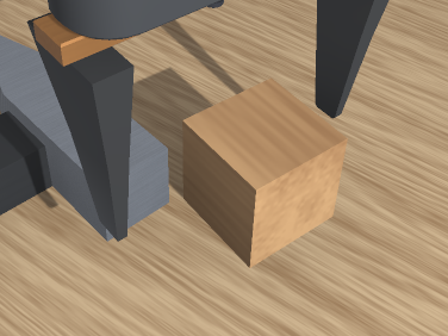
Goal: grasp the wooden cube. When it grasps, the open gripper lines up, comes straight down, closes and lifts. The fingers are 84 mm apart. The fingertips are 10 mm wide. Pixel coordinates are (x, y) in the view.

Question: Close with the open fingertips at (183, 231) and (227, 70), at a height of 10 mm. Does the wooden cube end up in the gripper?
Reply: No.
